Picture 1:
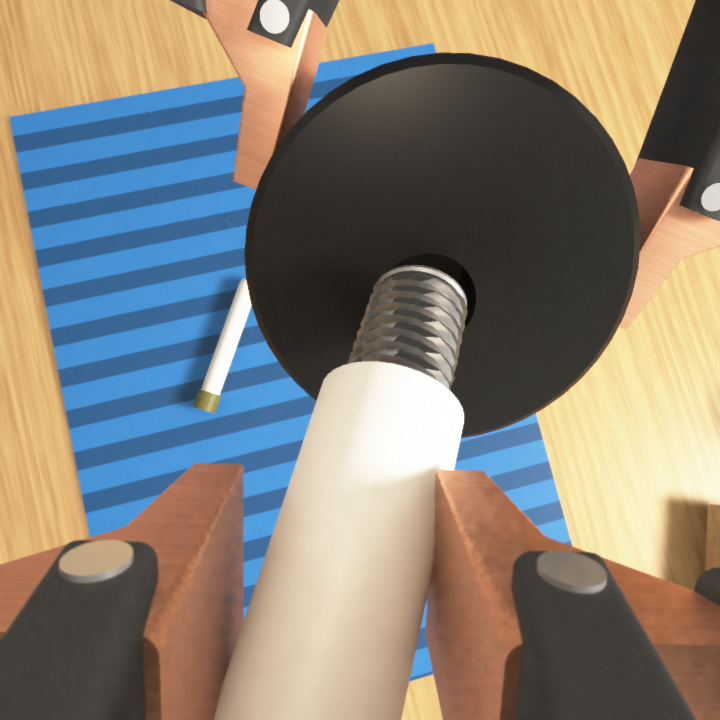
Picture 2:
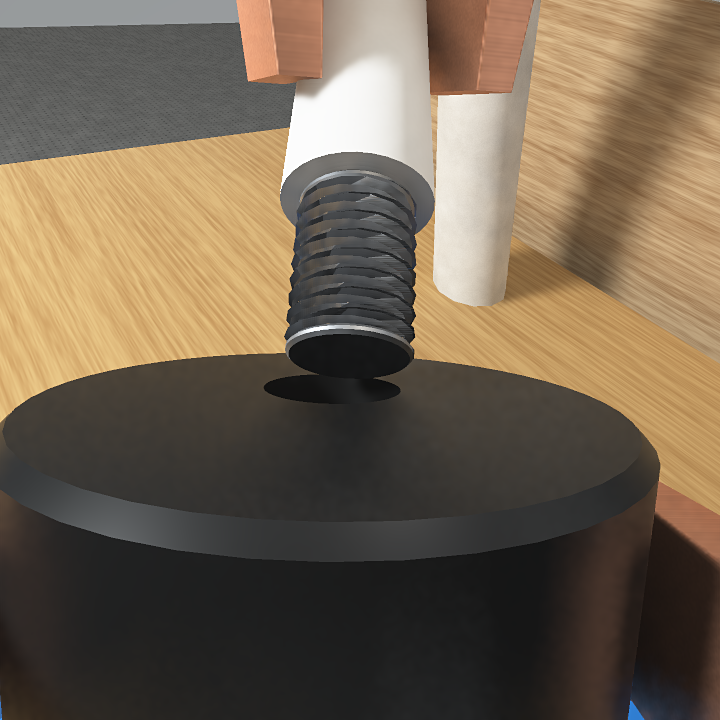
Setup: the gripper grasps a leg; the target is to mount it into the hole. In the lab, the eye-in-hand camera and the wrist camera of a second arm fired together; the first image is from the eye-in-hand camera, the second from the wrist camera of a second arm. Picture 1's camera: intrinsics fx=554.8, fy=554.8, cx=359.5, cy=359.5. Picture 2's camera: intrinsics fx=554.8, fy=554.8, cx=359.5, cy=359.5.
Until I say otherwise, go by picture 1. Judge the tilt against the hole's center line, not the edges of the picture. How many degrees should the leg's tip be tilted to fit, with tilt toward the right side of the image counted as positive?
-17°
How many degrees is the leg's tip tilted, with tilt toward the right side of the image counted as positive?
17°
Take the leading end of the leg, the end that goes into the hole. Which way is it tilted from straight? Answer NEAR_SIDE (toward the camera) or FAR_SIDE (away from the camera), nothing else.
NEAR_SIDE
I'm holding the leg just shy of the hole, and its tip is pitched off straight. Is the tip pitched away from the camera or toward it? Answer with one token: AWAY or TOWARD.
TOWARD
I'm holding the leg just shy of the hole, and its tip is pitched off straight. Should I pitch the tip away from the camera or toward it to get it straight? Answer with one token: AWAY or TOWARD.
AWAY
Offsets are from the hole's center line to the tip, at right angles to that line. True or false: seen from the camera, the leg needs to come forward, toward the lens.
False
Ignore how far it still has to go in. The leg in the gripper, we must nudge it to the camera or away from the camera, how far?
Away from the camera, 2 mm.
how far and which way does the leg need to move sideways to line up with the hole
1 mm right
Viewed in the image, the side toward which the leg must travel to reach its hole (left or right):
Right
